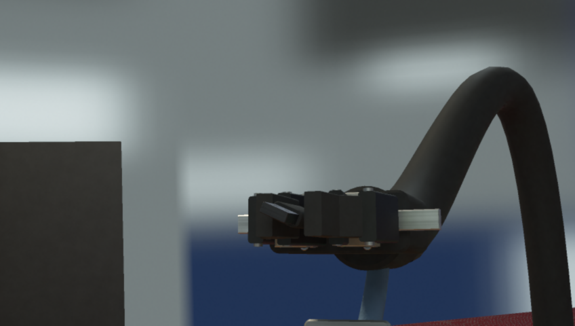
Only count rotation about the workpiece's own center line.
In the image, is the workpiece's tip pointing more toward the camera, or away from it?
toward
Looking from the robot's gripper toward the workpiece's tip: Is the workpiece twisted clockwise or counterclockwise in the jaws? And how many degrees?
counterclockwise, 23.9°
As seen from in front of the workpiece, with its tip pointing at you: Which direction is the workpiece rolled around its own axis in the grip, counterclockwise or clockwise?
clockwise
